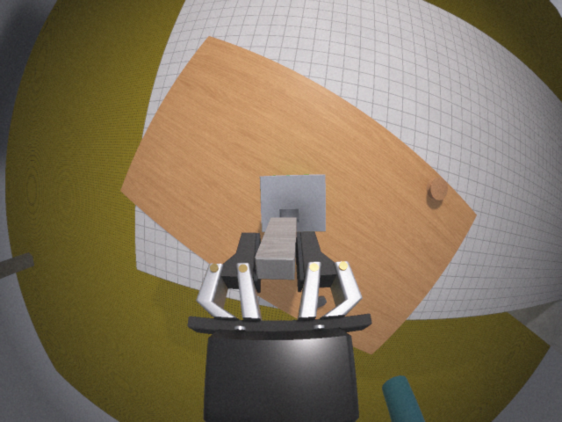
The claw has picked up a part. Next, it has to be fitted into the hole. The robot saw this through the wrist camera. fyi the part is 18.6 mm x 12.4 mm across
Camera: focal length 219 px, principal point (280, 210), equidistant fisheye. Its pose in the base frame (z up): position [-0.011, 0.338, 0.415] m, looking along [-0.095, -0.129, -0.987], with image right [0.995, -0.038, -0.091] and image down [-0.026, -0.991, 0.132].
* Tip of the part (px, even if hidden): (283, 225)
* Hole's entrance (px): (289, 215)
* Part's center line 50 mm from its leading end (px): (277, 257)
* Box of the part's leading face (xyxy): [271, 218, 295, 232]
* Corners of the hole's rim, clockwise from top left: (279, 209), (298, 208), (298, 222), (279, 222)
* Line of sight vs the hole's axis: 9°
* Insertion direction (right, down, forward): [0.09, -0.13, 0.99]

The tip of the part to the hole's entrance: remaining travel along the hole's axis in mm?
Hard to tell when looking along the axis: roughly 58 to 82 mm. A side view would help.
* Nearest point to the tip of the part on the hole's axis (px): (284, 230)
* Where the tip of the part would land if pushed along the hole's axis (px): (288, 212)
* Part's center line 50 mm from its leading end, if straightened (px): (276, 244)

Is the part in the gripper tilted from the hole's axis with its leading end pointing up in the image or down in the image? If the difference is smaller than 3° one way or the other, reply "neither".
Up

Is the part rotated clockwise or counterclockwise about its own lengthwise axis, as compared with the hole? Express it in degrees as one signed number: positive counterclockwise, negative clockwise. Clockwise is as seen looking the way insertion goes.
-1

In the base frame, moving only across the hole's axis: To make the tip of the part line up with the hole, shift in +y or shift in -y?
-y

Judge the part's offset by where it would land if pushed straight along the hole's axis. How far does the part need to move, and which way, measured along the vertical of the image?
3.6 mm toward the bottom

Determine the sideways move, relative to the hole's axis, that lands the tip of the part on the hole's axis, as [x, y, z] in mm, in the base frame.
[0.1, -3.6, 0.0]

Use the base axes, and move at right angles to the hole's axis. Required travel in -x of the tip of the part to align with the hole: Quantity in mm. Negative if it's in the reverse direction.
-0.1

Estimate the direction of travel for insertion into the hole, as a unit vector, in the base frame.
[0.00, 0.00, -1.00]
